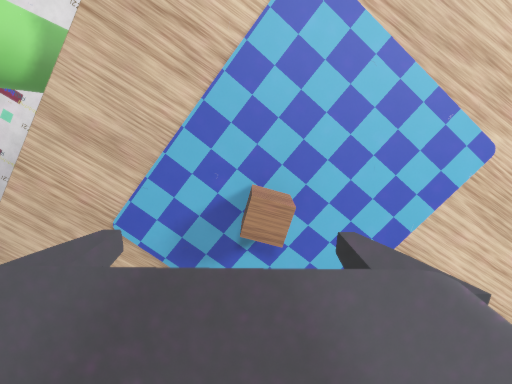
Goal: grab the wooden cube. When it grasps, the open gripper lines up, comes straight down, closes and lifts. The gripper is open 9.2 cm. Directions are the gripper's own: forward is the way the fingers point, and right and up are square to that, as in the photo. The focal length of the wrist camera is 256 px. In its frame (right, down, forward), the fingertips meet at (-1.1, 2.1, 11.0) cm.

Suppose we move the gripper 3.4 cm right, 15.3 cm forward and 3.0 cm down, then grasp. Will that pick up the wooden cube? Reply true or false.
true

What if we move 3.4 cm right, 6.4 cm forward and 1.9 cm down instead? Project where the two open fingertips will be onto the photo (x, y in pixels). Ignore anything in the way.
(221, 223) and (354, 224)

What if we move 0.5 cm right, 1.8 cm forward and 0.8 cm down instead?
(151, 237) and (333, 239)
